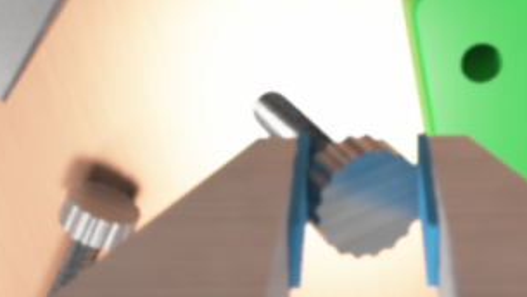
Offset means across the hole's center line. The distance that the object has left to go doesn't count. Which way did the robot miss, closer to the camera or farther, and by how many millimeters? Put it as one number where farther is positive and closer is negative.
-11.0 mm
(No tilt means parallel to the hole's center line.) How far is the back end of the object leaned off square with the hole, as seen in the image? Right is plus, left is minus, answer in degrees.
20°
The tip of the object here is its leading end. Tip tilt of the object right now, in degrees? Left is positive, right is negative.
+20°
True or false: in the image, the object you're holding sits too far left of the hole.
True
